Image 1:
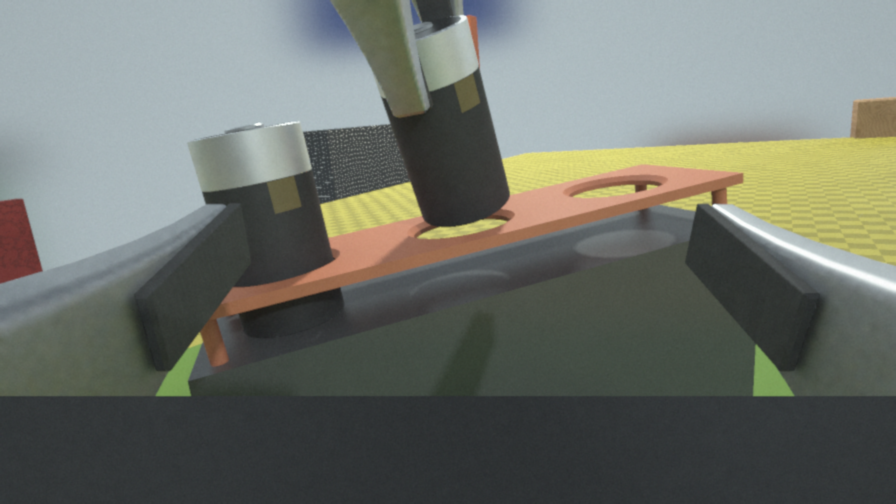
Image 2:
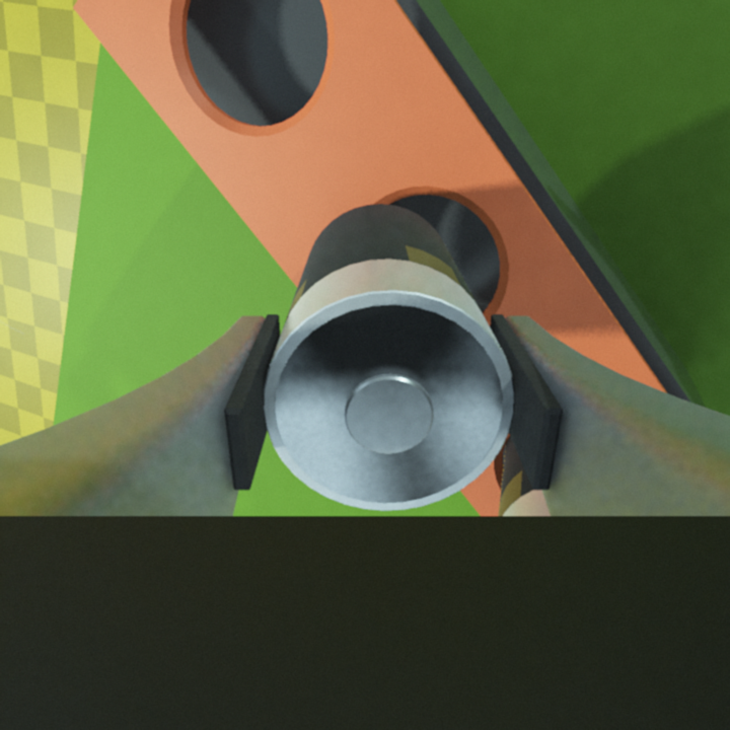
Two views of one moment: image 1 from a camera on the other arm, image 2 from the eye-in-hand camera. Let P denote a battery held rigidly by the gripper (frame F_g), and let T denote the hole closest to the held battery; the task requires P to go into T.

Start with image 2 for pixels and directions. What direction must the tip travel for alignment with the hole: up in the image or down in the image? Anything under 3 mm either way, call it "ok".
ok
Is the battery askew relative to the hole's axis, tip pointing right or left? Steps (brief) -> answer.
Tip at [378, 277]
50 mm back along its center line: [385, 375]
If it were straight, that would be at [295, 369]
The difference has a component of 87.4 px right
At about 6.4 px/mm, that's 87.4 / 6.4 = 13.7 mm
Its back end leans asin(13.7 / 50) = 16° that way, so its tip points left
Answer: Left
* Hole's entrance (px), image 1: [460, 222]
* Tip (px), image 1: [465, 204]
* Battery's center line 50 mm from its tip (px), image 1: [425, 67]
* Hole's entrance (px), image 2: [423, 272]
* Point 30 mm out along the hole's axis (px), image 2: [393, 316]
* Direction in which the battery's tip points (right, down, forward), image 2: [0.00, -0.43, 0.90]
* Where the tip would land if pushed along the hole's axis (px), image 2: [383, 272]
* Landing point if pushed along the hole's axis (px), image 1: [468, 216]
